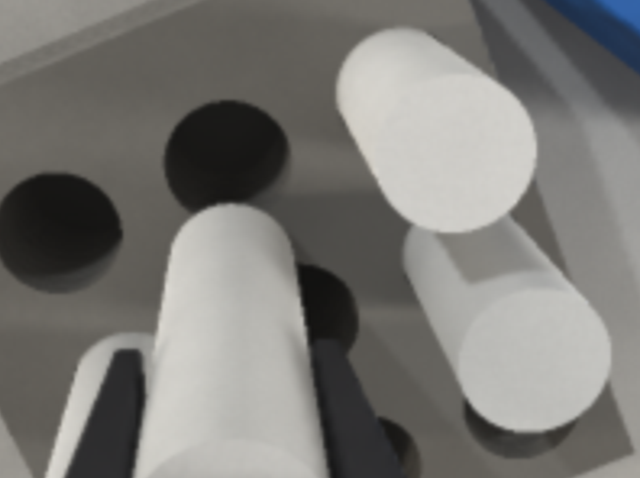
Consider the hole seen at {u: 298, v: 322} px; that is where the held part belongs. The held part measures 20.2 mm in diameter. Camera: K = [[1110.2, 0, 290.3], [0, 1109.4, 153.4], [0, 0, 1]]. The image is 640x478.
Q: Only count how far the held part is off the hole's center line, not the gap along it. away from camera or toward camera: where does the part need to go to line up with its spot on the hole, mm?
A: away from camera, 12.9 mm
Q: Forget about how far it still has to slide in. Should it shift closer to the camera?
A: No
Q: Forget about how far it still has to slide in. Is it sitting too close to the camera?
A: Yes
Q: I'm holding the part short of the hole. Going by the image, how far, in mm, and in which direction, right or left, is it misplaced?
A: 9.7 mm, left
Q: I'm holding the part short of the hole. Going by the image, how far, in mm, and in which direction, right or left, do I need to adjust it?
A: 9.7 mm, right
